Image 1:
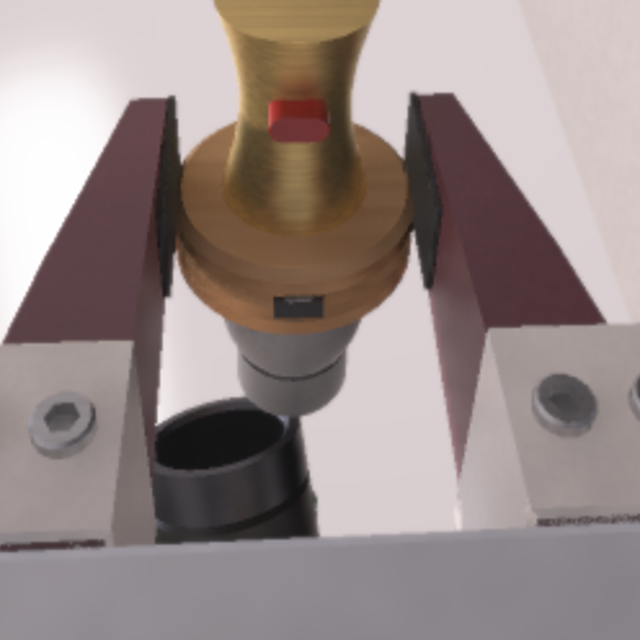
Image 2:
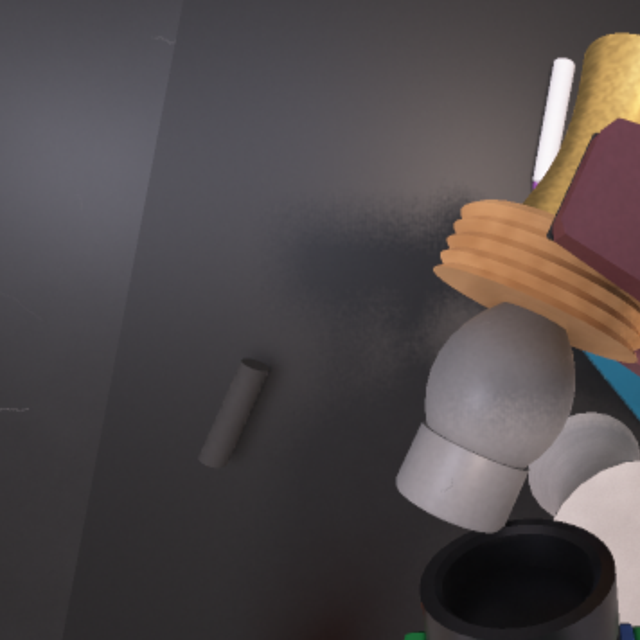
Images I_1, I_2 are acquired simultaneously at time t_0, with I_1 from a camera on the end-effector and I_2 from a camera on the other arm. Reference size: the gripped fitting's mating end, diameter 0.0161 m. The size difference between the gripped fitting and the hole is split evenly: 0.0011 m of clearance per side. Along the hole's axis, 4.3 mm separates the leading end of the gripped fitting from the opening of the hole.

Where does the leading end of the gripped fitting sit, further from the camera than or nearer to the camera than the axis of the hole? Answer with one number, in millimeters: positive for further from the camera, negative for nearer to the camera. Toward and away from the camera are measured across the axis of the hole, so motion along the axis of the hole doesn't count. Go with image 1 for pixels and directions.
5.9

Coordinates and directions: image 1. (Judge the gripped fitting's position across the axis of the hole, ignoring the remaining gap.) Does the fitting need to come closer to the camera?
Yes.
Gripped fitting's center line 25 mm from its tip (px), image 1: (293, 255)
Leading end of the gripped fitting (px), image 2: (449, 504)

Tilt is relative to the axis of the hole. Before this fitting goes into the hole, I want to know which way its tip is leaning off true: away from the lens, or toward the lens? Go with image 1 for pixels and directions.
Away from the lens

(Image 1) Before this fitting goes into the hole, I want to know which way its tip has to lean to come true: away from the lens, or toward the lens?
Toward the lens
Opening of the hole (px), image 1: (219, 433)
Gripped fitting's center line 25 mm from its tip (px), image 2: (524, 338)
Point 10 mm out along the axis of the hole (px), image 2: (509, 491)
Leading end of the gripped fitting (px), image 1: (291, 371)
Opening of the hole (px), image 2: (517, 568)
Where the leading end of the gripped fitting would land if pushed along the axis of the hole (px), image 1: (296, 399)
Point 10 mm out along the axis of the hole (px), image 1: (208, 364)

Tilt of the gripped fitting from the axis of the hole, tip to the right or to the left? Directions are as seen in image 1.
Left

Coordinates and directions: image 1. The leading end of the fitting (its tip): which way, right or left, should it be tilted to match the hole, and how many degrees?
Right, 5.0°
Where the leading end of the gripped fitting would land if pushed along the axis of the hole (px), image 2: (452, 533)

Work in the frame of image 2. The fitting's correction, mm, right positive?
7.7 mm

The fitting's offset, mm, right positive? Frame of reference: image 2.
-7.7 mm
